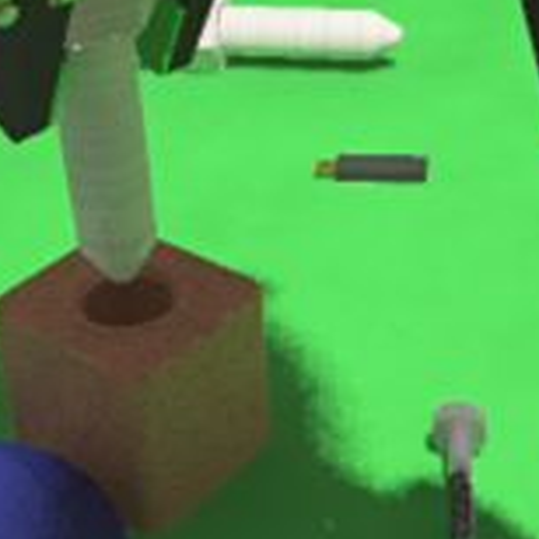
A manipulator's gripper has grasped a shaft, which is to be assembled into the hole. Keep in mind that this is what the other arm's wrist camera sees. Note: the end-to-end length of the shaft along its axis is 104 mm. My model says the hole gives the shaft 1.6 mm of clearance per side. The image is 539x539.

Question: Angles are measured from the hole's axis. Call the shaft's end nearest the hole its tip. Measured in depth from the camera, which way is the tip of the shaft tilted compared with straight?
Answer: Away from the camera

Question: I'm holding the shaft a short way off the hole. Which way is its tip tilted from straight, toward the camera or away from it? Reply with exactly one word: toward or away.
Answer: away
